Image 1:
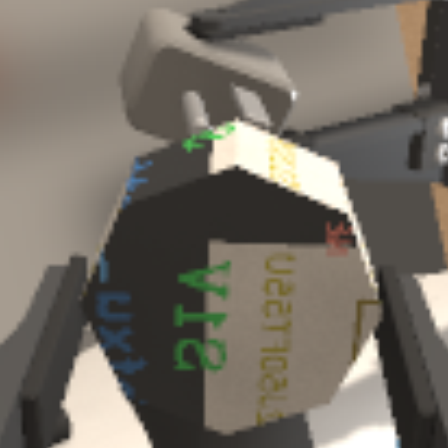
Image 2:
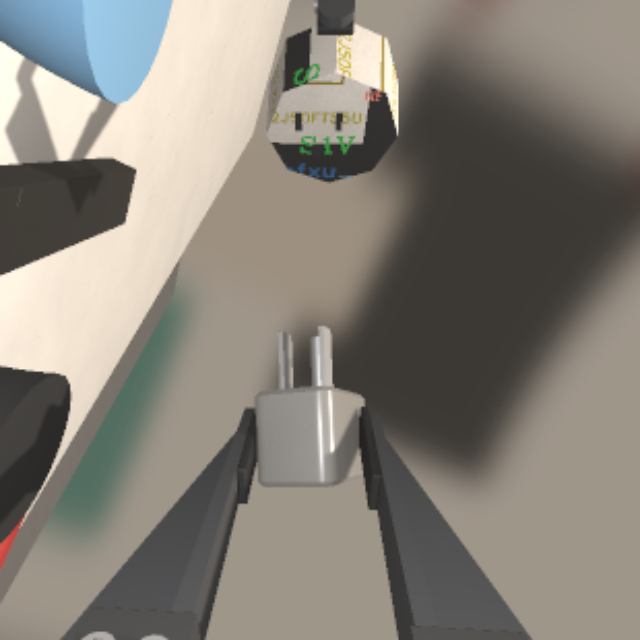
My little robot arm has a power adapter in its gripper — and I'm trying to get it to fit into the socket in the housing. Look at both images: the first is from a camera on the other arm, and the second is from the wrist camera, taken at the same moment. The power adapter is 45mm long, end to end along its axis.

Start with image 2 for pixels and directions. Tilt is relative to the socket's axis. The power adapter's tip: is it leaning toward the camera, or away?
toward
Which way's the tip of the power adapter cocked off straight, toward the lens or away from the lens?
Toward
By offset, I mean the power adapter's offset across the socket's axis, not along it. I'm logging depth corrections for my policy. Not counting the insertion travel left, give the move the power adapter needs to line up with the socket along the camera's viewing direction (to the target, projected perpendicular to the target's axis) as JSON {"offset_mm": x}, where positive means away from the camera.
{"offset_mm": -3}
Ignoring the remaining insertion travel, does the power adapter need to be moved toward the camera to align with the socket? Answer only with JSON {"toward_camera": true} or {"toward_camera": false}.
{"toward_camera": true}
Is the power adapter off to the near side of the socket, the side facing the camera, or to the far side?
far
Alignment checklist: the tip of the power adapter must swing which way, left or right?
right
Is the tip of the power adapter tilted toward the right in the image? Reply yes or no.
no
